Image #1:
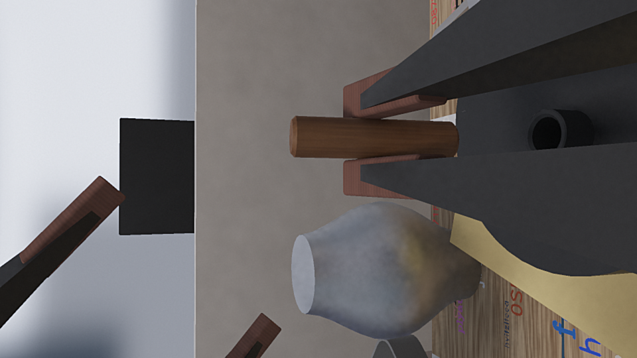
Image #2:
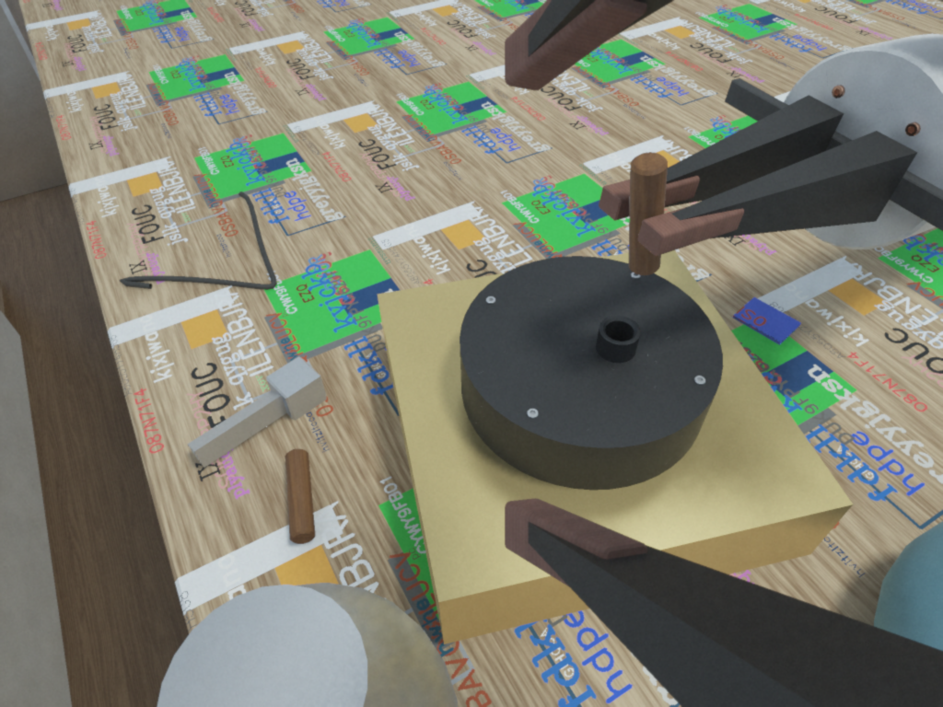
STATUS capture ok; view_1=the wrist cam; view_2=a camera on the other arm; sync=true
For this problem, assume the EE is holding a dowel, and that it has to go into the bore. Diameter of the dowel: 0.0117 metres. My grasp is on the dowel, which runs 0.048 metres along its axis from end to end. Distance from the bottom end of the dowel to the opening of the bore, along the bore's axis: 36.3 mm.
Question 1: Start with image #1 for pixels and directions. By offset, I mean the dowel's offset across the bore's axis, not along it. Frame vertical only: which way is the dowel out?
Toward the bottom
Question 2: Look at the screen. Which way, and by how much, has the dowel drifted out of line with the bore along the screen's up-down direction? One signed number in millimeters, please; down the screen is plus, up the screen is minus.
+3 mm
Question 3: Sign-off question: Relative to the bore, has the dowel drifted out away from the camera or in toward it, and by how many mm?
In toward the camera, 2 mm
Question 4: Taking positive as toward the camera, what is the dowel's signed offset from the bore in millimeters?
+2 mm
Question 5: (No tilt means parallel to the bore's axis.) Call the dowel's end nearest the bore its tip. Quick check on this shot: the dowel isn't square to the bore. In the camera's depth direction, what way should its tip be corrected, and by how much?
Away from the camera, 10°
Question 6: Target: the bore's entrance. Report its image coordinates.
(543, 135)
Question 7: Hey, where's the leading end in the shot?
(452, 141)
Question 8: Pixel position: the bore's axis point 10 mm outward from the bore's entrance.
(519, 134)
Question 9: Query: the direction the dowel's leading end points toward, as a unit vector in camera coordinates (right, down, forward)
[0.99, 0.02, 0.15]
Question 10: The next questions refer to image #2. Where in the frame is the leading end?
(644, 266)
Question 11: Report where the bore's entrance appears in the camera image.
(620, 329)
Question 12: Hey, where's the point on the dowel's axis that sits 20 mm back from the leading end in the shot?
(646, 226)
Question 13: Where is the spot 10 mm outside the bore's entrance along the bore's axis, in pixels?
(623, 312)
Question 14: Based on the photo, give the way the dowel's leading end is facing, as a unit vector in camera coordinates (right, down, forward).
[0.18, 0.60, 0.78]
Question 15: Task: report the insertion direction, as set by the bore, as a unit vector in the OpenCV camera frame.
[0.01, 0.67, 0.74]
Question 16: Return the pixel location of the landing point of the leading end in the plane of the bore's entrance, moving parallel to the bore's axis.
(628, 332)
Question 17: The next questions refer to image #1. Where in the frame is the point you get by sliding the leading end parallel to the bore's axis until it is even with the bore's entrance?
(548, 145)
